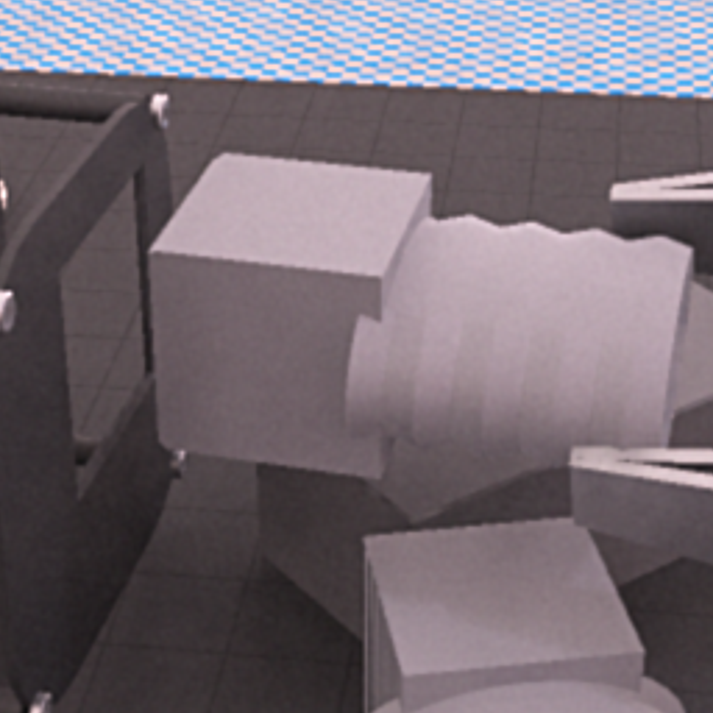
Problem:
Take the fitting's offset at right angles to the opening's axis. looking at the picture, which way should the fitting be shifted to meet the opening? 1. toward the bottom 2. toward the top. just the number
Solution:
1
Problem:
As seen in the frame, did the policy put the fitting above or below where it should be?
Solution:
Above
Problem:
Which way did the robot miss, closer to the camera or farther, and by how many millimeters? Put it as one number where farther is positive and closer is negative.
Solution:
-5.3 mm
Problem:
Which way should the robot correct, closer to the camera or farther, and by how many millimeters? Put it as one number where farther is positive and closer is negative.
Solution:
+5.3 mm
